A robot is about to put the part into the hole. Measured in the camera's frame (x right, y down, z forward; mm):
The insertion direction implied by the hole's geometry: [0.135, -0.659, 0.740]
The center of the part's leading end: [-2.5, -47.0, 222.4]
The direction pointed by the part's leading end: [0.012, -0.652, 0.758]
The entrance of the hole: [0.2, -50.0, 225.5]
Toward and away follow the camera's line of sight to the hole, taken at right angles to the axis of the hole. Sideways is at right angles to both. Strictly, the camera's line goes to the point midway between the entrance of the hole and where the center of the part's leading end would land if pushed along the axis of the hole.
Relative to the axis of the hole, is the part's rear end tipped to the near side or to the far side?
Near side

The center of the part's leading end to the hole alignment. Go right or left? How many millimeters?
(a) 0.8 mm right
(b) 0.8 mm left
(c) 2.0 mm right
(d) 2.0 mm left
c

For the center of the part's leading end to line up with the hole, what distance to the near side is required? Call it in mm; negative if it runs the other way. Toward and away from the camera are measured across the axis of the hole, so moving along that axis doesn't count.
0.7

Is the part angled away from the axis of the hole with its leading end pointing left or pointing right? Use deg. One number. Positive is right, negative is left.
-7
